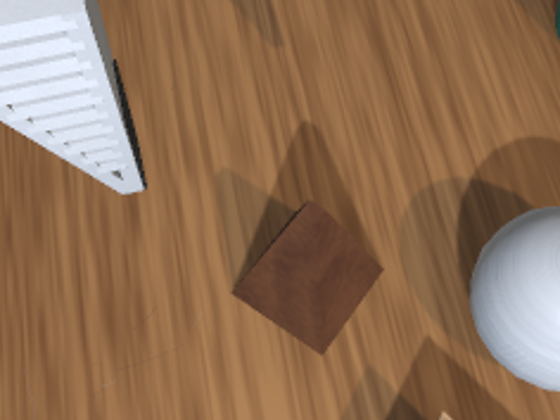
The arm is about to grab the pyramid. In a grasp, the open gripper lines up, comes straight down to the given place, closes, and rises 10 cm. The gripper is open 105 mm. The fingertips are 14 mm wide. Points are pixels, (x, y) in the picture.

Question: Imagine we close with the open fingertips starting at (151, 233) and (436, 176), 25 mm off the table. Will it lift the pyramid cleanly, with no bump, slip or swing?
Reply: No.
